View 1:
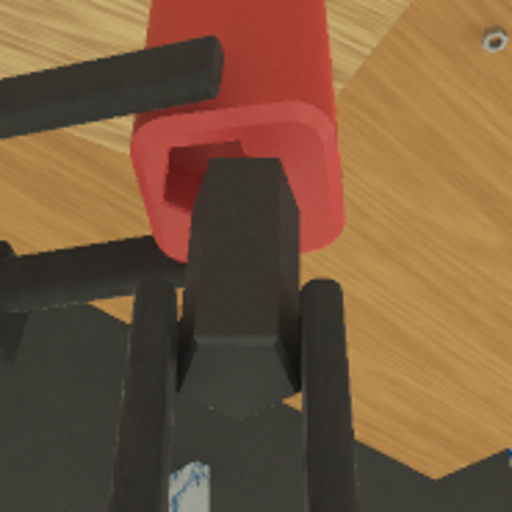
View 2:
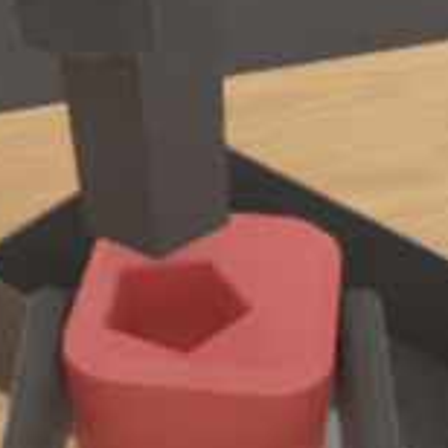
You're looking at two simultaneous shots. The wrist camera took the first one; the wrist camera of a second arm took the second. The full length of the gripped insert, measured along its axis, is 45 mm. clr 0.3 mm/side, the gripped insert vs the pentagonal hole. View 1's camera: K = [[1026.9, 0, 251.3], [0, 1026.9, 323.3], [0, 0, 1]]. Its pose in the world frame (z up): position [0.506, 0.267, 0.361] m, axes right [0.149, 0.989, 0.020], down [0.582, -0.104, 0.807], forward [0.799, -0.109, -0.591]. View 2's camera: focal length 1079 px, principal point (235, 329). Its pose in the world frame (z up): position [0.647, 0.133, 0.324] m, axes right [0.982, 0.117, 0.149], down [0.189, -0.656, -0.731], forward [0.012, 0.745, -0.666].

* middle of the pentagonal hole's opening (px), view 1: (211, 182)
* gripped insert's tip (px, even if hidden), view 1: (245, 193)
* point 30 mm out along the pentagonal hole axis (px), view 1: (205, 298)
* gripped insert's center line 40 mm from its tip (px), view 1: (237, 357)
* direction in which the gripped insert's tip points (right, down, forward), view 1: [0.02, -0.69, 0.72]
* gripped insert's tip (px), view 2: (158, 219)
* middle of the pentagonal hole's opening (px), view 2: (174, 300)
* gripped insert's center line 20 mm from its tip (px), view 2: (145, 87)
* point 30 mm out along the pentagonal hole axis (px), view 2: (168, 103)
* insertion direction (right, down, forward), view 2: [-0.01, 0.75, 0.67]
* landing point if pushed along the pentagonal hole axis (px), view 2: (160, 267)
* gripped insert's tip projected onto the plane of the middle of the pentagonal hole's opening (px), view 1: (246, 164)
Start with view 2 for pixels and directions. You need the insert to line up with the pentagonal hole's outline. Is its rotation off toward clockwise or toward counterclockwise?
It's off toward clockwise.
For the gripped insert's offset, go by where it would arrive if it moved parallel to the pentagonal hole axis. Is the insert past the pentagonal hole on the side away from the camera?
Yes
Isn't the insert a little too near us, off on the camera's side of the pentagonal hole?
No
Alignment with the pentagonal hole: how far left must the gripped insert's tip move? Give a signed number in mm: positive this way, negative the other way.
-1.9
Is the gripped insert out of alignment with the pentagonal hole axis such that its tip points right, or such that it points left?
right
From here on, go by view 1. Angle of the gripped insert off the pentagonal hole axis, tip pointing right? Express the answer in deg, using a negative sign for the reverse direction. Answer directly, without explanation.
1
